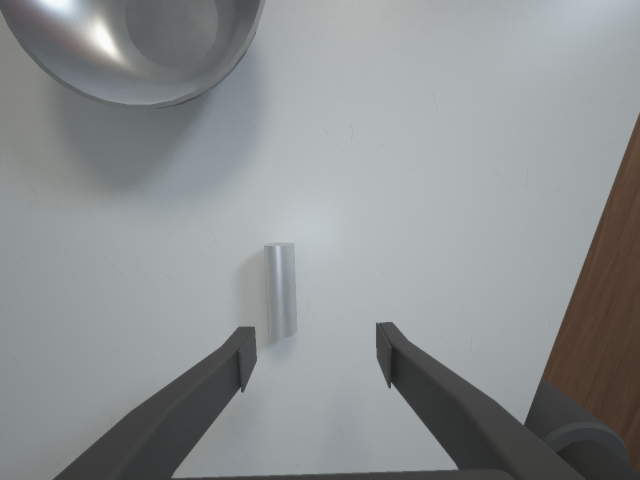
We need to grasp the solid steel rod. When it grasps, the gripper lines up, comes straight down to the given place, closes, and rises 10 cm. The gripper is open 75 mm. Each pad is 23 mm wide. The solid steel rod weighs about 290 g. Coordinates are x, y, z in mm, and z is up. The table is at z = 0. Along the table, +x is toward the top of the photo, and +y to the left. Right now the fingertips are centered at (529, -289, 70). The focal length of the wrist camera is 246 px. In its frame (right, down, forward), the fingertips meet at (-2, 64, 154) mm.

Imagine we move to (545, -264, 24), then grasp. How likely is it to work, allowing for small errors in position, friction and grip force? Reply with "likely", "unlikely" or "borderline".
unlikely

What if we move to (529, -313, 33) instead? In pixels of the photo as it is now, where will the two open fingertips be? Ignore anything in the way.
(298, 318) and (395, 315)

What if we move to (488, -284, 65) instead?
(251, 397) and (364, 394)
